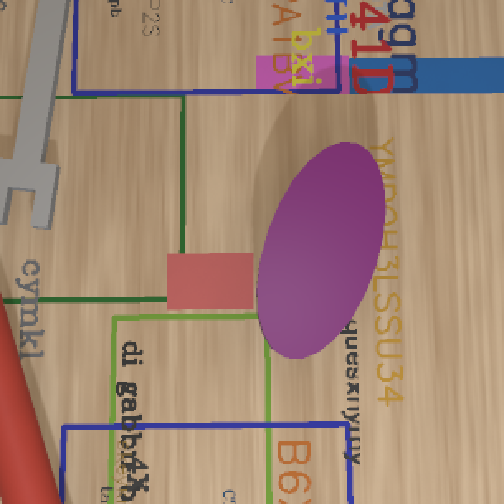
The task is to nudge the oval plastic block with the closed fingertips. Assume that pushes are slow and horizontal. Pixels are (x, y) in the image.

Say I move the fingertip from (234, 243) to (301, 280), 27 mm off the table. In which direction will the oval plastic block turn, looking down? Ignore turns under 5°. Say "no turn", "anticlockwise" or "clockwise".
anticlockwise
